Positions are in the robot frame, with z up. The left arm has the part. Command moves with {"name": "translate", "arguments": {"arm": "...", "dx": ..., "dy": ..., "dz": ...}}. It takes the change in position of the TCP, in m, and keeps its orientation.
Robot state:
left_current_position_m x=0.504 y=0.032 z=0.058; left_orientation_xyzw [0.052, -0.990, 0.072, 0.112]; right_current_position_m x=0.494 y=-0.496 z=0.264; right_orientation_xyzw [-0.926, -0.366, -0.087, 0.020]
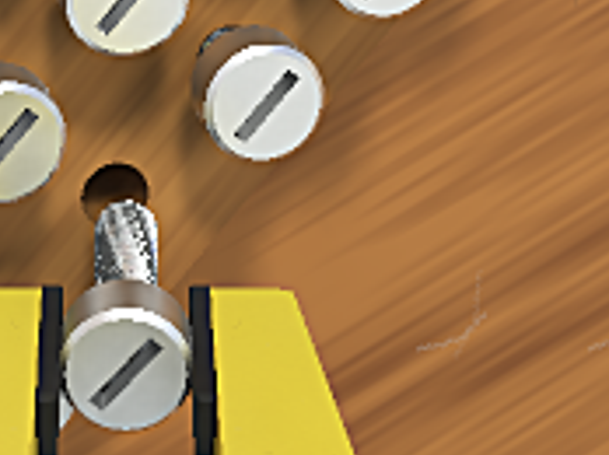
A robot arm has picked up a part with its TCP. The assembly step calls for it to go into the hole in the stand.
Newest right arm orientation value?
[-0.926, -0.366, -0.087, 0.020]
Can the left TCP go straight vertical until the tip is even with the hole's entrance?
{"name": "translate", "arguments": {"arm": "left", "dx": 0.000, "dy": 0.000, "dz": -0.002}}
